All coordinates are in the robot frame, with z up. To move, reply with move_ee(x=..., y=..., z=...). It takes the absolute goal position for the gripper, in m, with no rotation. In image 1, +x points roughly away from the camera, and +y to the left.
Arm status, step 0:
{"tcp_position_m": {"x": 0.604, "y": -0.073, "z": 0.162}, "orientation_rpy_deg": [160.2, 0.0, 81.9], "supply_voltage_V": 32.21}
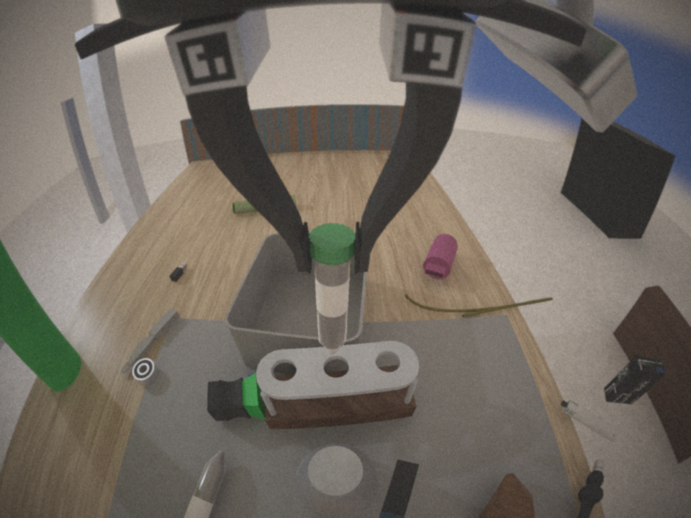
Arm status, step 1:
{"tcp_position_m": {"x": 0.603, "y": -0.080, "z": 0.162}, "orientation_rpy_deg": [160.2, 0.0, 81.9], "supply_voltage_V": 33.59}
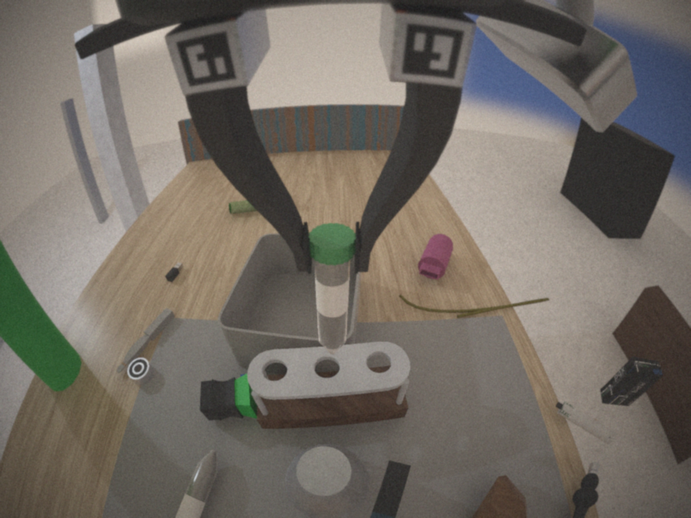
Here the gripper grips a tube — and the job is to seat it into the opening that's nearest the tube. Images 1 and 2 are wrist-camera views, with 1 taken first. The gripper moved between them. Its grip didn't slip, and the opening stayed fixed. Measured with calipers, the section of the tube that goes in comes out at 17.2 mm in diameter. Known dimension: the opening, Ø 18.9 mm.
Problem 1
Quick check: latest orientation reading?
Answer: [160.2, 0.0, 81.9]
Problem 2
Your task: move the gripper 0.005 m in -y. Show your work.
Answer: Now at {"x": 0.603, "y": -0.080, "z": 0.162}
Move by {"x": 0.000, "y": -0.005, "z": 0.000}
x: 0.603 + 0.000 = 0.603
y: -0.080 - 0.005 = -0.085
z: 0.162 + 0.000 = 0.162
Answer: move_ee(x=0.603, y=-0.085, z=0.162)
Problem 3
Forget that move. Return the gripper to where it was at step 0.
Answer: move_ee(x=0.604, y=-0.073, z=0.162)
